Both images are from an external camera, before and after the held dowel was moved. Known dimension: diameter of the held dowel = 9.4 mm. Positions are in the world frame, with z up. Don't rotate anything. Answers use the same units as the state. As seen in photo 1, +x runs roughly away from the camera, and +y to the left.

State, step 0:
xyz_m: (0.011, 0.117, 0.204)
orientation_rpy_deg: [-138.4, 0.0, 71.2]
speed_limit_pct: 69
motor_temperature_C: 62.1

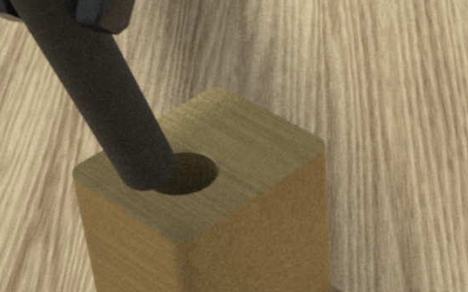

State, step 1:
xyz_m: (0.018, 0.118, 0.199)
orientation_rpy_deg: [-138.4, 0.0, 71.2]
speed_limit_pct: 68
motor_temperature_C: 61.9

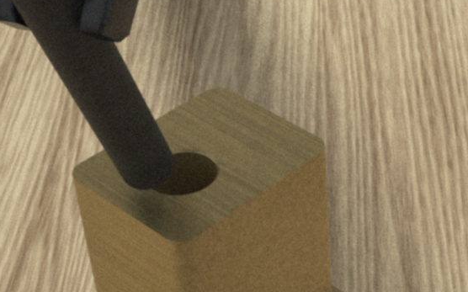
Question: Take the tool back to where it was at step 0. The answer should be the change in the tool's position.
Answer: (-0.007, -0.001, 0.005)
